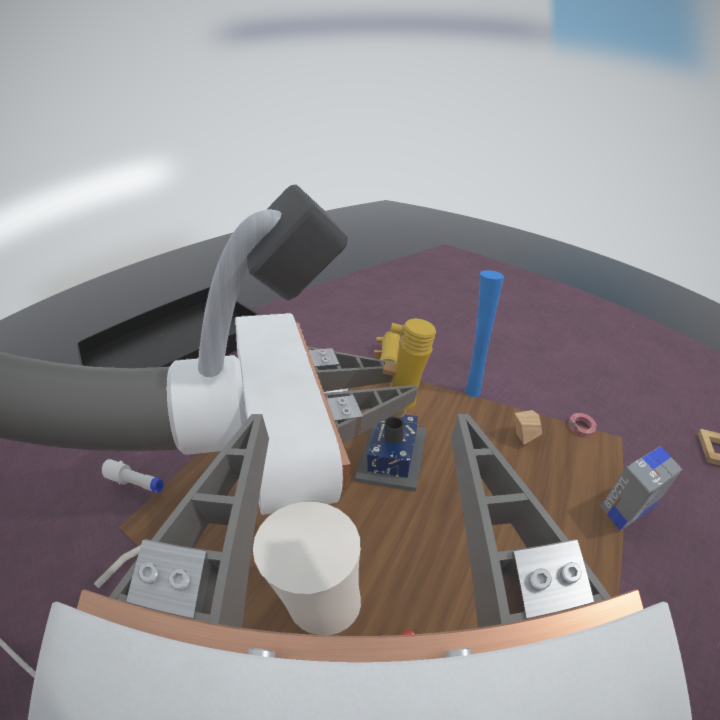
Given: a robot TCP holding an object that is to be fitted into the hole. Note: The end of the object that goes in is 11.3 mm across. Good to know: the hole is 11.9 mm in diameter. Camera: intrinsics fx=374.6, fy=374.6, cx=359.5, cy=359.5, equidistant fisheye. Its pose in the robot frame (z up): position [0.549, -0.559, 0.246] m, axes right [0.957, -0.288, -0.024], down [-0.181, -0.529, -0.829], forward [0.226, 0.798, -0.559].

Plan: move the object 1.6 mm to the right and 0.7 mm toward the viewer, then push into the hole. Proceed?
Not yet. That move goes the wrong way. Swing the object's tail end 9 degrees to the left, pivoting on its bottom. Shift the object 1.6 mm to the left and 0.7 mm toward the viewer. Then slide it straight in.
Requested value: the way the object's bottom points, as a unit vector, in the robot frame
[-0.14, 0.09, -0.99]
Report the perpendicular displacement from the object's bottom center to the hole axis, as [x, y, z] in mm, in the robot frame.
[-1.8, -0.1, 0.0]
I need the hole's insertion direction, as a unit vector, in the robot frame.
[0.00, 0.00, -1.00]
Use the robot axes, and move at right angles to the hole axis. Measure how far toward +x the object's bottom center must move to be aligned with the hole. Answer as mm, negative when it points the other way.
-1.8
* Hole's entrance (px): x=394, y=423
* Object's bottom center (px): x=397, y=412
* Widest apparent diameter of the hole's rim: 16 px
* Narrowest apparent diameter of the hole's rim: 11 px
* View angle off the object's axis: 47 degrees
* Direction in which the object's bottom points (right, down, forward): [-0.14, 0.79, 0.60]
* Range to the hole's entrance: 27.1 cm
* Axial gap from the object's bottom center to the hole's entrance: 10.1 mm
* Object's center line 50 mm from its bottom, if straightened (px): x=399, y=352
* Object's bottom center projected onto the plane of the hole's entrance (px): x=396, y=422
